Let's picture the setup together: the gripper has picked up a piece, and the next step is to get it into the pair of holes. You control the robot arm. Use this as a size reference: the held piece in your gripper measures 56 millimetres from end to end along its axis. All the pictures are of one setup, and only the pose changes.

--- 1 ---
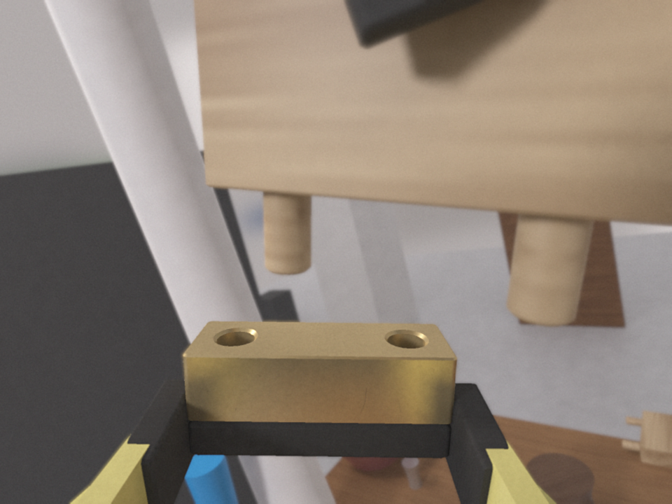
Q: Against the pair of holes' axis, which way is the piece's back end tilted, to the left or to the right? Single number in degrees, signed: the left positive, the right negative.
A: 0
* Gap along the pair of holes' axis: 19.5 mm

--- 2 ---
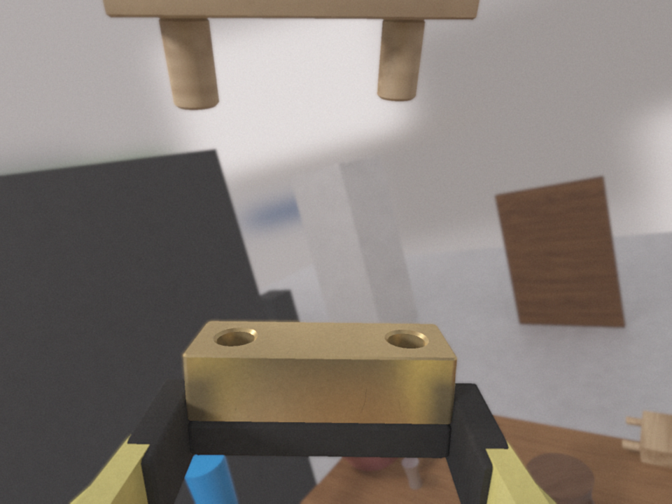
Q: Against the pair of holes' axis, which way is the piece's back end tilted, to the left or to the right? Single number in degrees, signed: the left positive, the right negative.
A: 0
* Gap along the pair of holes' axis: 47.9 mm

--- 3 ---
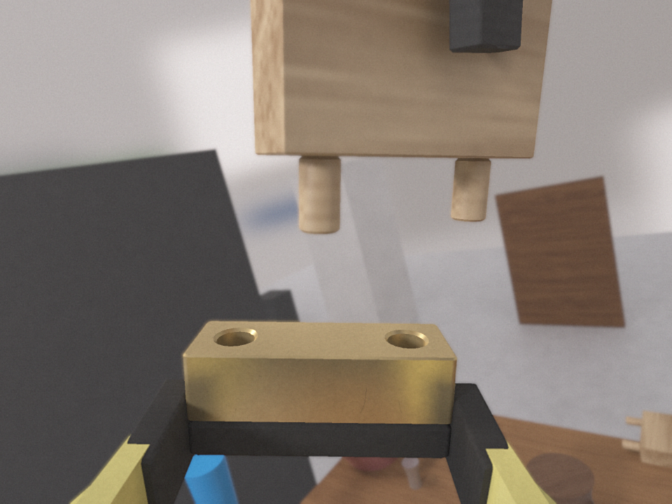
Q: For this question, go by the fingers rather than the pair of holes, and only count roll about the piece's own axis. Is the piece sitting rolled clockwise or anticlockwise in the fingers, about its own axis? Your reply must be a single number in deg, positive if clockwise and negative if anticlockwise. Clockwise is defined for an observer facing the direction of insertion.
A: 22
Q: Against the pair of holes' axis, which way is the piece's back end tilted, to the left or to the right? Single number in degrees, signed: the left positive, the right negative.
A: 0
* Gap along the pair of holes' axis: 24.7 mm

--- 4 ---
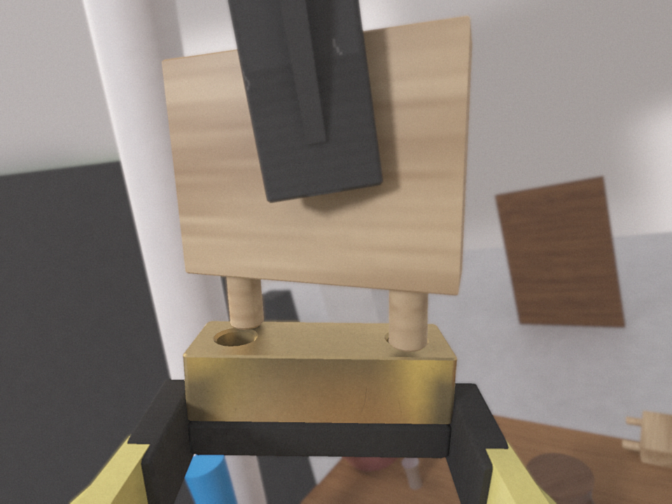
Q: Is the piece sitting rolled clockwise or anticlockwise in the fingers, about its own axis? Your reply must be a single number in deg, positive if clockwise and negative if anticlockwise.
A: 20
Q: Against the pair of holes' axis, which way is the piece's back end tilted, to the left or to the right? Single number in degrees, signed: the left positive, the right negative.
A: 2
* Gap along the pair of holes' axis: 1.0 mm

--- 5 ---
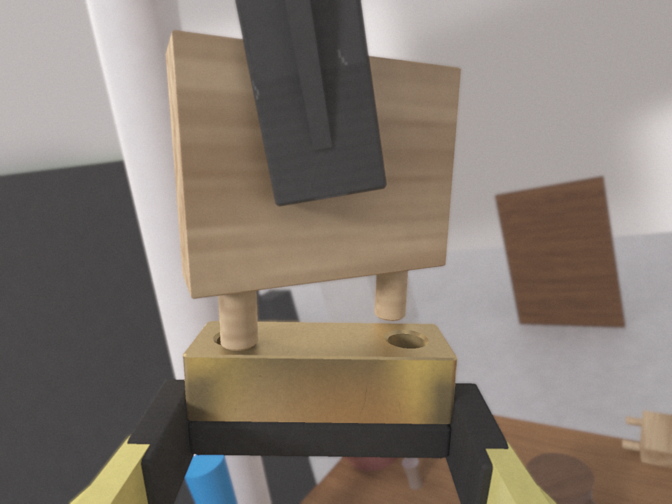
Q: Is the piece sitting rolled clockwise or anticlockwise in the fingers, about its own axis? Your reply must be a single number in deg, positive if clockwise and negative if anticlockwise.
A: -25
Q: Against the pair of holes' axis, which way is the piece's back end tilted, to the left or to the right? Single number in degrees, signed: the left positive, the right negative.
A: 0
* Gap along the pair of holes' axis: 0.2 mm

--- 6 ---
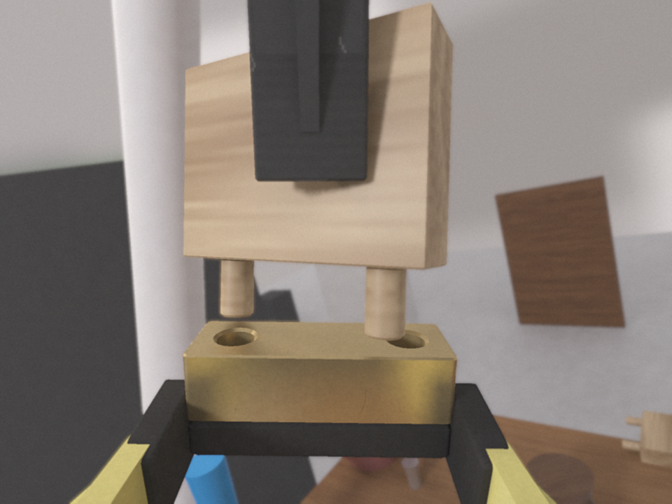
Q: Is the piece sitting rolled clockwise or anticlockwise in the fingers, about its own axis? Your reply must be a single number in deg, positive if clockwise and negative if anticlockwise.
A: 29
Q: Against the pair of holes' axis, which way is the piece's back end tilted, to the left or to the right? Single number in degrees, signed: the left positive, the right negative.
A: -1
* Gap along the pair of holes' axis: 3.4 mm

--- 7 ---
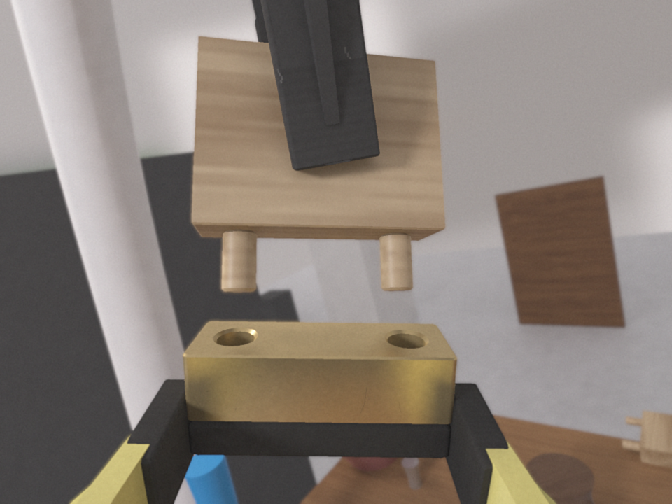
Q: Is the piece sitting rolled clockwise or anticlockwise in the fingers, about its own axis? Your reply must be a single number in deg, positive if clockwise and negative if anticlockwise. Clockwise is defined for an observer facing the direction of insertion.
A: 1
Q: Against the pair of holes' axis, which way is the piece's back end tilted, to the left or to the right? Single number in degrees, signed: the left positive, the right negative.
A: 1
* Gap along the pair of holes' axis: 8.0 mm

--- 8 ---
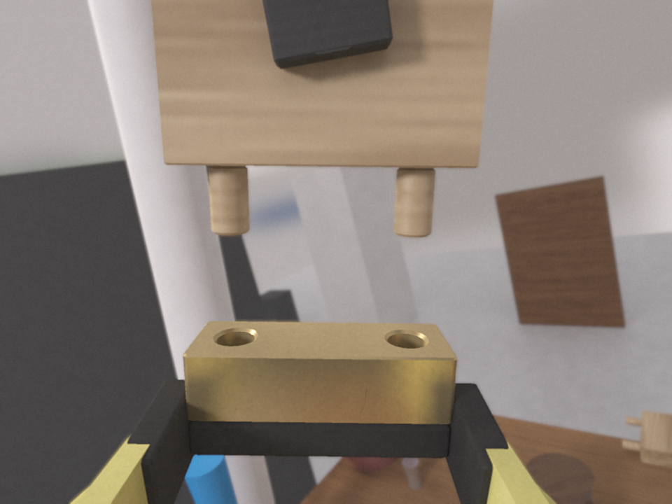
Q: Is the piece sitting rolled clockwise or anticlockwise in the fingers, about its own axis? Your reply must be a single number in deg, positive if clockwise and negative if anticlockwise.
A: 0
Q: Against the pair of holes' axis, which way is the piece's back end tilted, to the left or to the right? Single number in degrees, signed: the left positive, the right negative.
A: 0
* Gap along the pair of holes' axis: 22.8 mm
